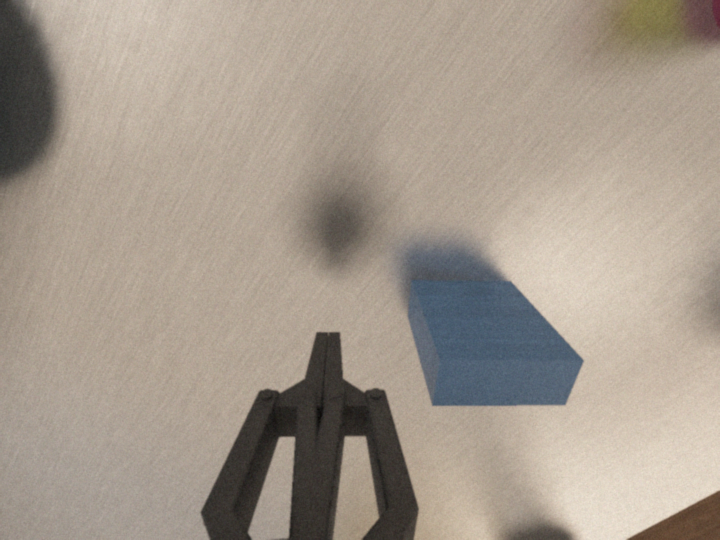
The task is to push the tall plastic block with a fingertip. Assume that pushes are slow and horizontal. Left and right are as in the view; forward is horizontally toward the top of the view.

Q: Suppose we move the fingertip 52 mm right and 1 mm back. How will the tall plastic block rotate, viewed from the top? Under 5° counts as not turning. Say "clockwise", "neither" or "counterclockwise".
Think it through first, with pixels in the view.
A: The push goes from (328, 345) to (433, 346).
In the view, it goes mostly right.
The center of mass is at (477, 333). Projected to the push's height, it's at (484, 346).
The push's line passes through the center of mass.
Pushing right, through the center of mass, slides it with almost no turn.
Answer: neither

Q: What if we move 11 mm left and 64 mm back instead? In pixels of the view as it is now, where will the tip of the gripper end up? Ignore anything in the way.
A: (313, 434)
